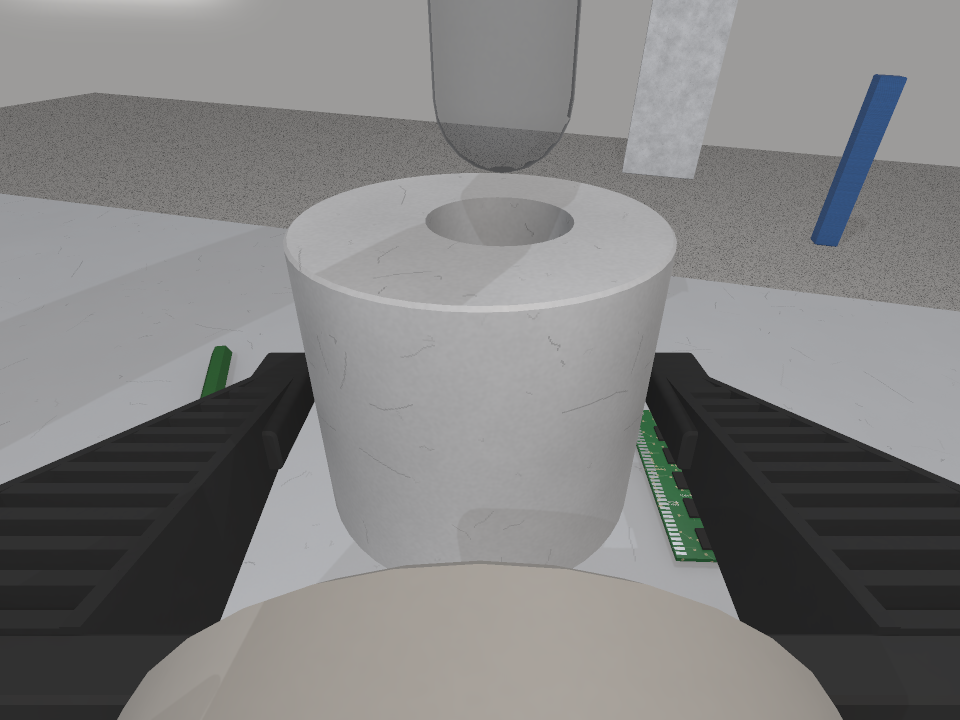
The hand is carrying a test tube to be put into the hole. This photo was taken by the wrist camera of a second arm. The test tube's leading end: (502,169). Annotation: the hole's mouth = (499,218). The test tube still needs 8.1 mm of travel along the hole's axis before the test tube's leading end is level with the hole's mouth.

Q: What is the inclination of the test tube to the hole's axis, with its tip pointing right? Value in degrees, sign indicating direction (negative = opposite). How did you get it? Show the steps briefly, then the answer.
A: Tip at (502,169)
20 mm back along its center line: (503,29)
If it were straight, that would be at (505,29)
The difference has a component of 1.6 px left
At about 6.8 px/mm, that's 1.6 / 6.8 = 0.2 mm
Its rear end leans asin(0.2 / 20) = 1° that way, so its tip points right
=> 1
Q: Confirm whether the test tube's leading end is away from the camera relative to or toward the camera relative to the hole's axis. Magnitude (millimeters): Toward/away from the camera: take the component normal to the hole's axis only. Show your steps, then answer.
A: Tip at (502,169), hole at (499,218)
Gap along the axis ≈ 8.1 mm
Pushed straight in, it lands at (501,217)
Its miss has a component of 1.7 px away from the camera
Scale that way ≈ 1.87 px/mm
Offset = 1.7 / 1.87 = 0.9 mm
=> away, 0.9 mm
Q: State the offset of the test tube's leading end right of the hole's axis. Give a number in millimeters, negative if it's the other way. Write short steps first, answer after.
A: Tip at (502,169), hole at (499,218)
Gap along the axis ≈ 8.1 mm
Pushed straight in, it lands at (501,217)
Its miss has a component of 1.9 px right
Scale that way ≈ 5.74 px/mm
Offset = 1.9 / 5.74 = 0.3 mm
=> 0.3
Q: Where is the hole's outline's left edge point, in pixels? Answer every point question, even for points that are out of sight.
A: (425,218)
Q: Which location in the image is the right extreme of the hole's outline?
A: (573,219)
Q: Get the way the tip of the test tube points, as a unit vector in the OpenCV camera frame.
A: [0.01, 0.84, 0.54]
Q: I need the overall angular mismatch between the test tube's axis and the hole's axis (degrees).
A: 1°
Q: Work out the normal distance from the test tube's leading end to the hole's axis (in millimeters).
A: 1.0 mm
